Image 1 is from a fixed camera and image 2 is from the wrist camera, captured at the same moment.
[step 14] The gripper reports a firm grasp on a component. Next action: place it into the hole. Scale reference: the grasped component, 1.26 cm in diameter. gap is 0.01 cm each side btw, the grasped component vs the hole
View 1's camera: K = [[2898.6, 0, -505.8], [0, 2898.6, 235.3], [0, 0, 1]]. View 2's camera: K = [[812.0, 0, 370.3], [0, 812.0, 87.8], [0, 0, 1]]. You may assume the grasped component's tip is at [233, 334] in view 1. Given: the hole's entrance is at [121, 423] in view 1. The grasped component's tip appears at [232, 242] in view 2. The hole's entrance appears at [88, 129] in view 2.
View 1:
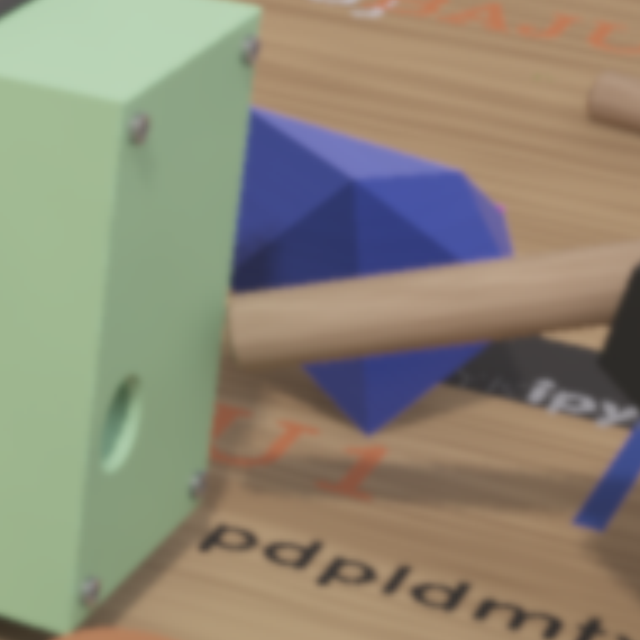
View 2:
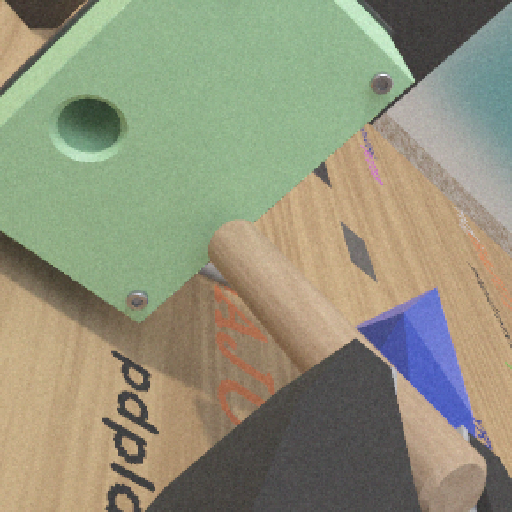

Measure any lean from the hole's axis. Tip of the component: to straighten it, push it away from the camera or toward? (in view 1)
Away
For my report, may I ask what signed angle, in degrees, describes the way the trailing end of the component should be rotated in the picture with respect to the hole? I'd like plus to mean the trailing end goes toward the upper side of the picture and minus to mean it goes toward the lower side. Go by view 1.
-22°
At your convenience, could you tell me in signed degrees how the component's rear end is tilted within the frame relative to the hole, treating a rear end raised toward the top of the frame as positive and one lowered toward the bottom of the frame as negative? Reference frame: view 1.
+22°
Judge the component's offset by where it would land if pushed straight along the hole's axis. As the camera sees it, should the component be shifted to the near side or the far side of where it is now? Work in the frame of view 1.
the near side
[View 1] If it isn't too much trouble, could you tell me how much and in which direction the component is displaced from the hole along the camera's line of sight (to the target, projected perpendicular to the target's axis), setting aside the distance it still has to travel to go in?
37 mm away from the camera
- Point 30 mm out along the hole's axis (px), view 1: [310, 475]
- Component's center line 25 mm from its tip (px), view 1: [388, 313]
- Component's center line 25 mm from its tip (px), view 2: [280, 296]
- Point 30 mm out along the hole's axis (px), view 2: [65, 205]
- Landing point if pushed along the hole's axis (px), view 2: [232, 237]
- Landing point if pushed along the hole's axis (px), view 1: [221, 331]
